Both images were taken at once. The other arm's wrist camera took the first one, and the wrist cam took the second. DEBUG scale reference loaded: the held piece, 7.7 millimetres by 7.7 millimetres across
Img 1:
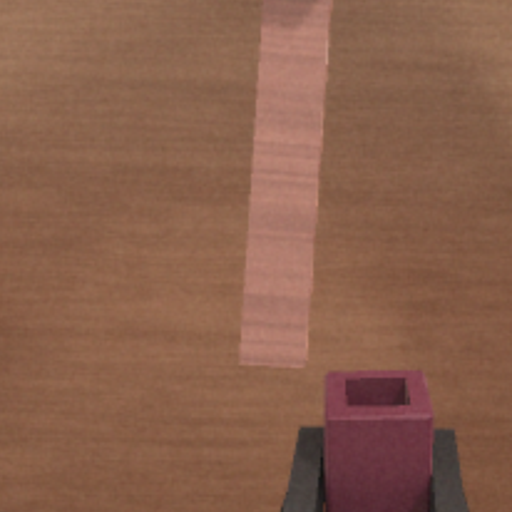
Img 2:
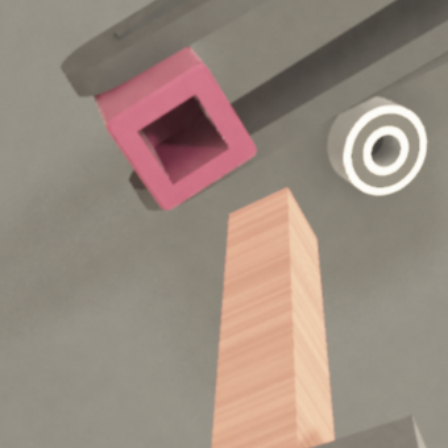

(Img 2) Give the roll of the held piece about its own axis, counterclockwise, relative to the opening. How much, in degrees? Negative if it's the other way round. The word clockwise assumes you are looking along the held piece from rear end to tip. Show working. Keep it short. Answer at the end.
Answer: Across its tip, its midline runs from (244, 239) to (302, 213)
Matched to the opening, that would run from (245, 240) to (301, 212)
So it's rolled about 2° clockwise
Answer: -2

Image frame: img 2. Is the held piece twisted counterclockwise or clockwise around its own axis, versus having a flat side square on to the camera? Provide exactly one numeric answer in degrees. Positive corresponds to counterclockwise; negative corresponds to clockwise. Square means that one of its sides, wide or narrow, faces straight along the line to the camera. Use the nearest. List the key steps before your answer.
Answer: Across its tip, its midline runs from (244, 239) to (302, 213)
Square to the camera, that would run from (240, 227) to (305, 226)
So it's rolled about 27° counterclockwise
Answer: 27

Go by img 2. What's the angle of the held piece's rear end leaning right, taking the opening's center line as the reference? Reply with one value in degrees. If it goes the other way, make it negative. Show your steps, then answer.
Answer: Tip at (273, 226)
30 mm back along its center line: (274, 378)
If it were straight, that would be at (361, 354)
The difference has a component of 83.7 px left
At about 10.4 px/mm, that's 83.7 / 10.4 = 8.0 mm
Its rear end leans asin(8.0 / 30) = 15° that way, so its tip points right
Answer: -15

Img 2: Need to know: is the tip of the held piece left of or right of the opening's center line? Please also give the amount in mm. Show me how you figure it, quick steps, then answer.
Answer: Tip at (273, 226), opening at (184, 140)
Gap along the axis ≈ 6.1 mm
Pushed straight in, it lands at (259, 207)
Its miss has a component of 74.3 px right
Scale that way ≈ 8.1 px/mm
Offset = 74.3 / 8.1 = 9.2 mm
Answer: right, 9.2 mm

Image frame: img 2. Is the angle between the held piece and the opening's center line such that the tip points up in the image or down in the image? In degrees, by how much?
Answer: up, 4°

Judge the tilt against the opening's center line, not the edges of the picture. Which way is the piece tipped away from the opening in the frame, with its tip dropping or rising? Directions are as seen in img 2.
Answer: rising

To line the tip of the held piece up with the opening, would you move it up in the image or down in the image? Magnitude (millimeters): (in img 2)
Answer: up, 9.7 mm

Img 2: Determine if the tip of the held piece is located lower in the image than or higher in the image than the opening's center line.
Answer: lower
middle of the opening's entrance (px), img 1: (377, 391)
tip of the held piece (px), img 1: (274, 360)
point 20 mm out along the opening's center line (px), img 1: (379, 245)
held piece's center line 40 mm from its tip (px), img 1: (296, 32)
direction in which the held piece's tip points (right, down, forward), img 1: [-0.08, 1.00, 0.05]
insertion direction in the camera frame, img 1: [-0.03, 0.95, 0.33]
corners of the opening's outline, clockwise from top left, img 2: (136, 131), (195, 93), (230, 148), (172, 185)
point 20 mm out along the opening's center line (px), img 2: (223, 203)
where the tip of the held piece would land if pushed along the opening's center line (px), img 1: (275, 405)

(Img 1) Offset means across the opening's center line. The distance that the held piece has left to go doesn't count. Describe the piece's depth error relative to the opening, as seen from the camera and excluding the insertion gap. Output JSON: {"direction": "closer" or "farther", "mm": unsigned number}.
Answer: {"direction": "closer", "mm": 3.3}

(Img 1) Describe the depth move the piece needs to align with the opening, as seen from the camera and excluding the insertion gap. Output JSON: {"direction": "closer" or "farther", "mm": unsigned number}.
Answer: {"direction": "farther", "mm": 3.3}
